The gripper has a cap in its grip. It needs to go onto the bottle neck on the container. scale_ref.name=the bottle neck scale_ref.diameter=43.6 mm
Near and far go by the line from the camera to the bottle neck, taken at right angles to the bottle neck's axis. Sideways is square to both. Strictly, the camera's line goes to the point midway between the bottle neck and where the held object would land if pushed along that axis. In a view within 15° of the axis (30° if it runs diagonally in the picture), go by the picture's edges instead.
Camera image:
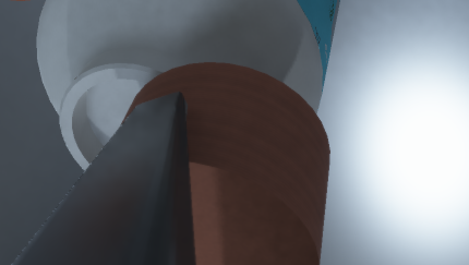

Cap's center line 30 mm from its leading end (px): [196, 247]
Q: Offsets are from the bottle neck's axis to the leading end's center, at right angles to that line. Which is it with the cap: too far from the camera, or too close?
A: Too close to the camera, 15.1 mm.
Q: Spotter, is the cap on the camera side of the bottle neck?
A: Yes
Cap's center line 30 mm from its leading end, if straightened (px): [191, 238]
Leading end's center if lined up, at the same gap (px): [128, 153]
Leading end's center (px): [225, 147]
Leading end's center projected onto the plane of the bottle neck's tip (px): [231, 133]
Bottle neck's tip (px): [137, 139]
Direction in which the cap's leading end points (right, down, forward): [0.20, -0.58, 0.79]
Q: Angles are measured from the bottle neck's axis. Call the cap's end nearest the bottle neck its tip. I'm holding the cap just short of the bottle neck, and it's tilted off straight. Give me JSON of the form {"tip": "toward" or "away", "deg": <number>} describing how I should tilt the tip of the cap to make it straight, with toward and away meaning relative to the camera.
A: {"tip": "away", "deg": 3.3}
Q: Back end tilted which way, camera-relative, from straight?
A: Away from the camera.
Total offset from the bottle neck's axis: 2.54 cm
